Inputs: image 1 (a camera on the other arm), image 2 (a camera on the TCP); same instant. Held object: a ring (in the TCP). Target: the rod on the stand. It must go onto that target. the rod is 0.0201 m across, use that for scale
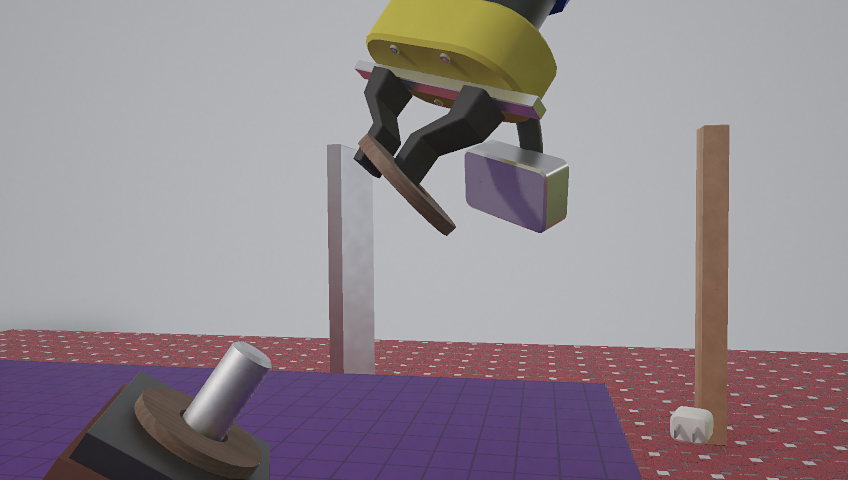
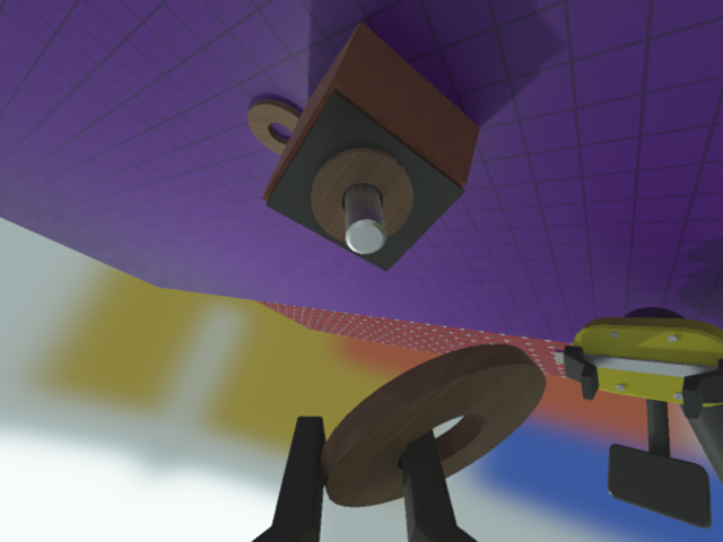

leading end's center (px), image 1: [403, 189]
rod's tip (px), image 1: [255, 351]
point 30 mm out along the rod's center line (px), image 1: [294, 294]
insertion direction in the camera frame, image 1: [-0.55, 0.83, -0.11]
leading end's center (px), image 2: [430, 422]
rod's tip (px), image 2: [366, 239]
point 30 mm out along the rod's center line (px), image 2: [370, 279]
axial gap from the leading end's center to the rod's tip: 96 mm
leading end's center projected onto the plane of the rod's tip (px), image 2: [388, 222]
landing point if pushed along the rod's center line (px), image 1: [281, 368]
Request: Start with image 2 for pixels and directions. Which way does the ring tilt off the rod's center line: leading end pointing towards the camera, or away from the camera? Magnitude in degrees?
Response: towards, 3°
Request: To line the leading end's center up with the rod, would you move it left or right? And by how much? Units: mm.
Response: left, 12 mm
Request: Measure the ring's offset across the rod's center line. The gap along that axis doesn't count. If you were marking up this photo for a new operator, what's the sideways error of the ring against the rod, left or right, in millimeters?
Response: Right, 12 mm
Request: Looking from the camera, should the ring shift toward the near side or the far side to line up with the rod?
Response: Far side
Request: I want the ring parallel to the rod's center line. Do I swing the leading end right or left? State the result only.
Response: right
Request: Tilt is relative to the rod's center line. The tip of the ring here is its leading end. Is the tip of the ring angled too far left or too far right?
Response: Too far left
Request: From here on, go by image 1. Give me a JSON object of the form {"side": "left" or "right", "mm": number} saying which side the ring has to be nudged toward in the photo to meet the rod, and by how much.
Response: {"side": "left", "mm": 14}
